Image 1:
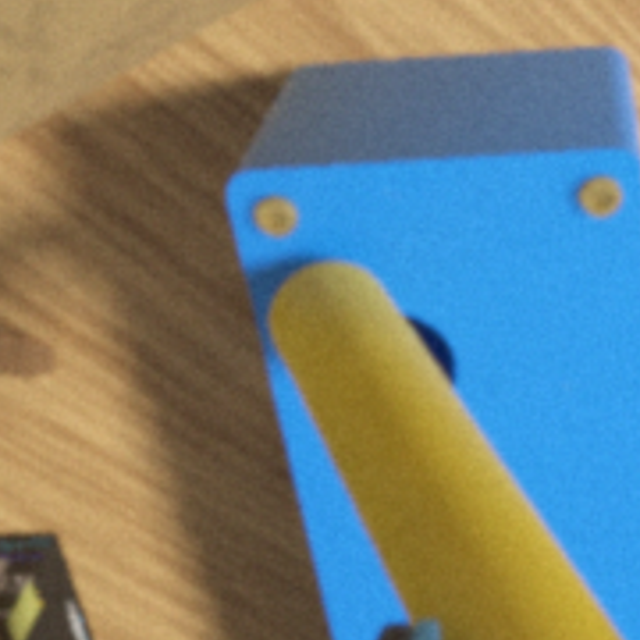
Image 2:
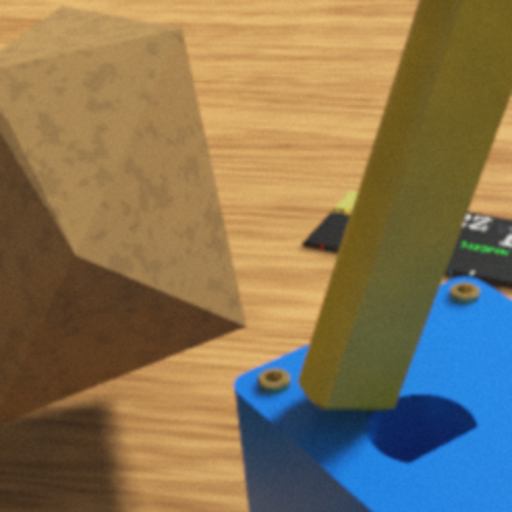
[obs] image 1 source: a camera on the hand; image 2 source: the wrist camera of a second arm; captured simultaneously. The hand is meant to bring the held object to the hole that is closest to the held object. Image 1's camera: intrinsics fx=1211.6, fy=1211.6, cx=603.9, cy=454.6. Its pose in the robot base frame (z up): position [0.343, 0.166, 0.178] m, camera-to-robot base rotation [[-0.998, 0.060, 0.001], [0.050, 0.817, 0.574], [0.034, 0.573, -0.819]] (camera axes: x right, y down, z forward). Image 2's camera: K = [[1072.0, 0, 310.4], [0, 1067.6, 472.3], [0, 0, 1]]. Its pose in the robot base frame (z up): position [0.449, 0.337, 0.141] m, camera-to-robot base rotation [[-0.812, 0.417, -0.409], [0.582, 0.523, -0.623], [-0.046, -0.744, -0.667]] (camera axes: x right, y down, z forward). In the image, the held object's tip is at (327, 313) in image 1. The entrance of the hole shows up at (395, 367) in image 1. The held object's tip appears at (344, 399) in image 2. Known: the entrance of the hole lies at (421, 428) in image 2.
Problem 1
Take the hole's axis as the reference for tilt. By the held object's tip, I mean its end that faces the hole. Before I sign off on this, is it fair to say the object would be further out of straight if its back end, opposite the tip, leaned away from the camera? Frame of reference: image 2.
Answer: Yes
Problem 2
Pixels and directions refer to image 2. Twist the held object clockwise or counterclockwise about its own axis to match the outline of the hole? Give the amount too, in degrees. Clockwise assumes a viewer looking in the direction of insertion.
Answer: Counterclockwise, 8°
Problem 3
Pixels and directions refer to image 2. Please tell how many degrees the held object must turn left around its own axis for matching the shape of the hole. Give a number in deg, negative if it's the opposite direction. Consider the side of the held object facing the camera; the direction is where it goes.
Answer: -8
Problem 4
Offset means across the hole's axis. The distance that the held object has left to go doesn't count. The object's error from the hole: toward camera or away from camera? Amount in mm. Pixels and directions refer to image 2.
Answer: Away from camera, 3.5 mm.
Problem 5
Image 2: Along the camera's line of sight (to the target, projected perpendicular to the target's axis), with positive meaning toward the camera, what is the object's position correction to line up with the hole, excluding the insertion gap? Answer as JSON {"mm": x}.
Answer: {"mm": 3.5}
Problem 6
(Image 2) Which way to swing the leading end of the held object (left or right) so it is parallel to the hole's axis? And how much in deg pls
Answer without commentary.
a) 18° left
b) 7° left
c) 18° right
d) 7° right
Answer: c
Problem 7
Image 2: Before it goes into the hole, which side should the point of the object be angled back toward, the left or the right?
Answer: It should be angled back toward the right.
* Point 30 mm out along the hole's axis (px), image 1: (365, 507)
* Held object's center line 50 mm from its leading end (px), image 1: (462, 545)
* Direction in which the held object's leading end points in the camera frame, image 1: [-0.42, -0.52, 0.74]
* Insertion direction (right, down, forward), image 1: [-0.03, -0.57, 0.82]
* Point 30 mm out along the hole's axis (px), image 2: (427, 245)
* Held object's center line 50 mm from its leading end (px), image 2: (464, 52)
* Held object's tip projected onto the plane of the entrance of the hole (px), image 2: (344, 413)
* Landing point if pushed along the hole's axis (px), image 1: (331, 303)
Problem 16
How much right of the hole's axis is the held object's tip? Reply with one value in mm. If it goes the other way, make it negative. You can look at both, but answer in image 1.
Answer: -9.8
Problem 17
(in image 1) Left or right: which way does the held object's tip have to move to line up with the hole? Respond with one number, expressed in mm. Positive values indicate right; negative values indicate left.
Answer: 9.8
